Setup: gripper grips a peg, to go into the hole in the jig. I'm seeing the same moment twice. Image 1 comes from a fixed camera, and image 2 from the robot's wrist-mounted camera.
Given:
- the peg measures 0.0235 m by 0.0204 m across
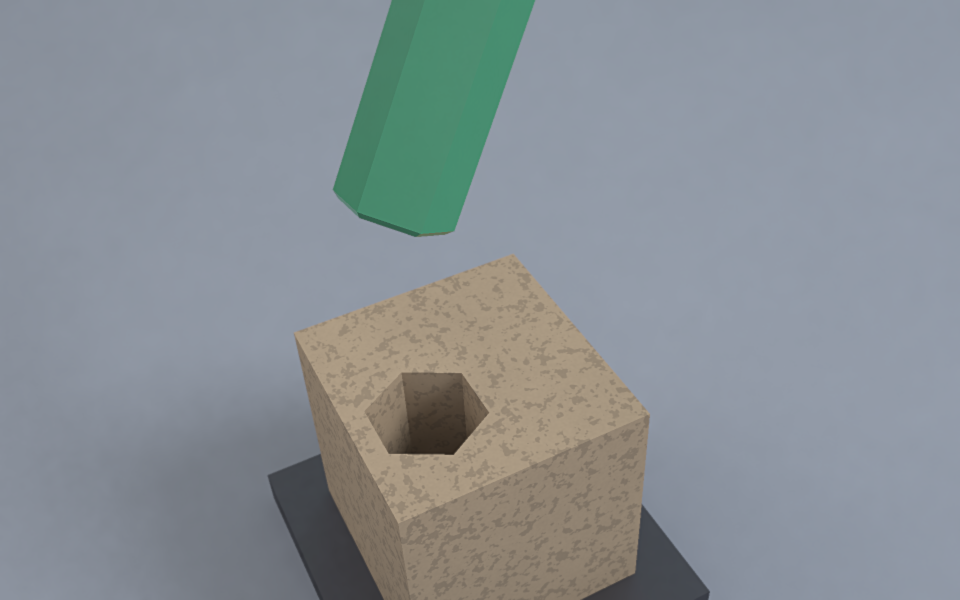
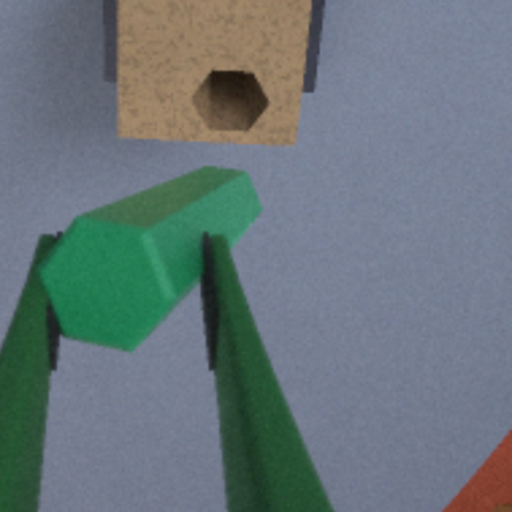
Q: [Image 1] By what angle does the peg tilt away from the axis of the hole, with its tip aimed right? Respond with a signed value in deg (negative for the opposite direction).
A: -25
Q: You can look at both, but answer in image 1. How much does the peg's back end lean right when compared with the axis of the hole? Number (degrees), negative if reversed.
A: 25
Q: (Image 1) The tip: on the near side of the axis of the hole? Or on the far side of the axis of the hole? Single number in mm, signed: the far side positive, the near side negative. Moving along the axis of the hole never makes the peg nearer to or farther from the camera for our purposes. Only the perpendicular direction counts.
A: 1.0
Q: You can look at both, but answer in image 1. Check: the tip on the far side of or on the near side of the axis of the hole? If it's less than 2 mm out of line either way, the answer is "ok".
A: ok
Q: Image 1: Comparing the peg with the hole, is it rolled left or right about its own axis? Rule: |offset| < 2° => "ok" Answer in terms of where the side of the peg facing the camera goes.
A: ok
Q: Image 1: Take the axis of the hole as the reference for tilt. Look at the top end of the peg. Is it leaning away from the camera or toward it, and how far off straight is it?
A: Away from the camera, 22 degrees
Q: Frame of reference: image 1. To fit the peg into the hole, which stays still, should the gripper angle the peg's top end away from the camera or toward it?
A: Angle the top end 22 degrees toward the camera.
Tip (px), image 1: (391, 216)
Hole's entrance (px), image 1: (426, 412)
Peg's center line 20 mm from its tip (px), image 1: (426, 113)
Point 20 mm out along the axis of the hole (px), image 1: (418, 346)
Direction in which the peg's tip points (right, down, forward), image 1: [-0.33, 0.90, 0.27]
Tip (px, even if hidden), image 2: (223, 203)
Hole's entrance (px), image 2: (230, 101)
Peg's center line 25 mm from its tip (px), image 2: (206, 214)
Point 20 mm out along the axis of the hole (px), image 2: (229, 134)
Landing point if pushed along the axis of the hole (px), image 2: (225, 105)
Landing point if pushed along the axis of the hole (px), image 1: (416, 409)
